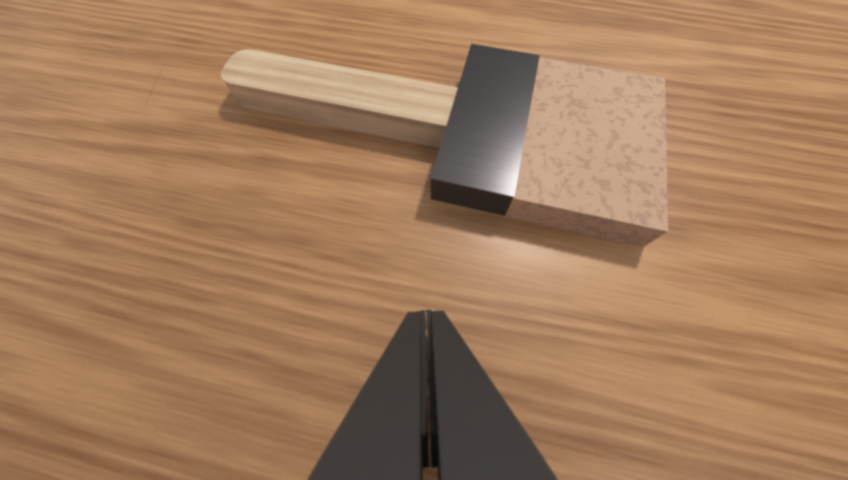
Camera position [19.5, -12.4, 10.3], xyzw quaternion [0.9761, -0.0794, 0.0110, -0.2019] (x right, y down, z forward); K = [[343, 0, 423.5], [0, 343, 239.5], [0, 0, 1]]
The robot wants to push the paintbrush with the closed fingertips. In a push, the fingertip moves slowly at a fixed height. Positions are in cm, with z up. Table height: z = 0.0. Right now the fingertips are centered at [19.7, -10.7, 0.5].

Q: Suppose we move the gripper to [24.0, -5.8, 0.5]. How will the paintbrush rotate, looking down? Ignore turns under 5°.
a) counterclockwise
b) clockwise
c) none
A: a

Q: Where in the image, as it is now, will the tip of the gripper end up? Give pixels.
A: [525, 161]

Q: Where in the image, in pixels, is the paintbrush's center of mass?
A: [478, 123]
